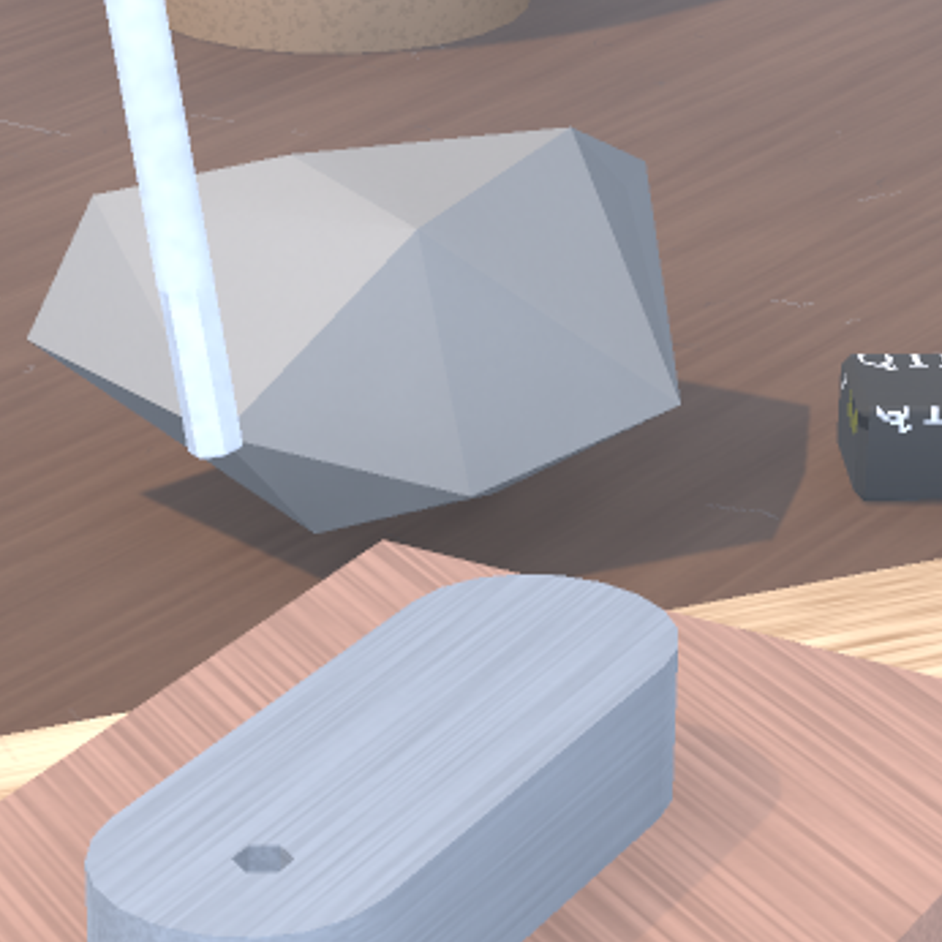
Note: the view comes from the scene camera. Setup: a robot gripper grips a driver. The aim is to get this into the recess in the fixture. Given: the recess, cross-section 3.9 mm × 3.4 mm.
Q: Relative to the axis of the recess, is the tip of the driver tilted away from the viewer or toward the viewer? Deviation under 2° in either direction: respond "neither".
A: Toward
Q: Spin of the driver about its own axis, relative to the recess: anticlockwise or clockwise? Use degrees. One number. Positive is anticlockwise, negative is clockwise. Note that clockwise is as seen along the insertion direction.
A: -6
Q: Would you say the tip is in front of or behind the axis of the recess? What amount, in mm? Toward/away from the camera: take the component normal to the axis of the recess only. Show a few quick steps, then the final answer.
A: Tip at [216, 451], recess at [263, 858]
Gap along the axis ≈ 27.8 mm
Pushed straight in, it lands at [224, 875]
Its miss has a component of 15.8 px toward the viewer
Scale that way ≈ 8.09 px/mm
Offset = 15.8 / 8.09 = 2.0 mm
Answer: 2.0 mm in front
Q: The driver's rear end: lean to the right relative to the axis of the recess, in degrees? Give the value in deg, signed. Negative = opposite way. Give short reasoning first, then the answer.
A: Tip at [216, 451]
20 mm back along its center line: [154, 111]
If it were straight, that would be at [209, 116]
The difference has a component of 55.3 px to the left
At about 18.07 px/mm, that's 55.3 / 18.07 = 3.1 mm
Its rear end leans asin(3.1 / 20) = 9° that way, so its tip points to the right
Answer: -9
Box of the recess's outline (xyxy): [233, 845, 293, 872]
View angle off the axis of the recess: 61°
